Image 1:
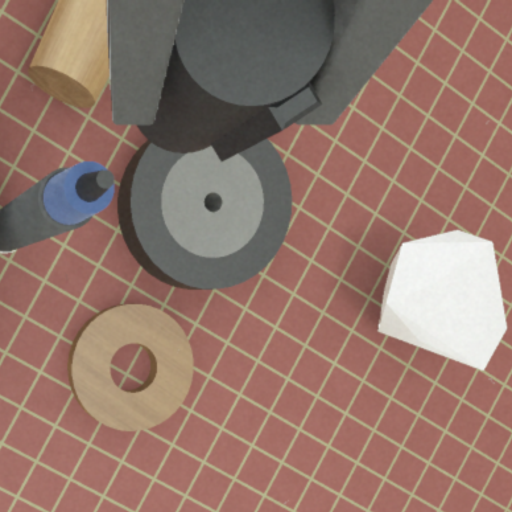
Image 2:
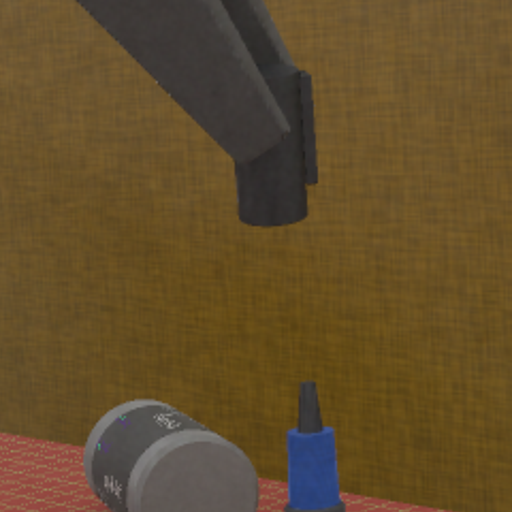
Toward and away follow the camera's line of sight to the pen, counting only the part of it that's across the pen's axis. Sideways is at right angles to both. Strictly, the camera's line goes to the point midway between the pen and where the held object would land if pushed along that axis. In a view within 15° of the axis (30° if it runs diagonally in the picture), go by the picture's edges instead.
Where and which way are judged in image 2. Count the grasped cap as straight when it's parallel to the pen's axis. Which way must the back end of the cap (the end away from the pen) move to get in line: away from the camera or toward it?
Away from the camera

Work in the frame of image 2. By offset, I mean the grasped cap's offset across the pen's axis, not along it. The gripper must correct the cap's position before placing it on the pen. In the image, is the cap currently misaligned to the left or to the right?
To the left

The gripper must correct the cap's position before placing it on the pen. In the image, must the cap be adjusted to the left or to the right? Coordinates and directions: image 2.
To the right

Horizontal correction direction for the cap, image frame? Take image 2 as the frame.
right

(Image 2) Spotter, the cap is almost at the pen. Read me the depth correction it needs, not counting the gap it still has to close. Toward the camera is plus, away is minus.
+1 mm

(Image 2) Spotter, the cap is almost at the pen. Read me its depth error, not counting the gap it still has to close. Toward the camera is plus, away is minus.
-1 mm

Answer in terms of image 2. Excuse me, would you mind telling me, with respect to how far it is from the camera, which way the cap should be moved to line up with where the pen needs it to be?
Nearer the camera
